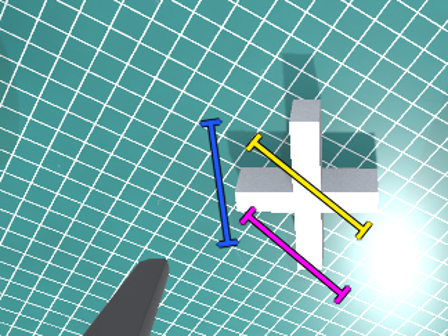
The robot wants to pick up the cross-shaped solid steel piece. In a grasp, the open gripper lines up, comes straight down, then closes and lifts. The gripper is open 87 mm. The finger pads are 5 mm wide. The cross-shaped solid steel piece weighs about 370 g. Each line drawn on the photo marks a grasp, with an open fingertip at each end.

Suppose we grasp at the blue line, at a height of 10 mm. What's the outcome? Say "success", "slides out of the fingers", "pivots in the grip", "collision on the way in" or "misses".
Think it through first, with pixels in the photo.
Open fingertips: (227, 243) and (210, 122)
Way in: clear.
Between the pads: nothing. They close 8 mm to the side of it.
Answer: misses
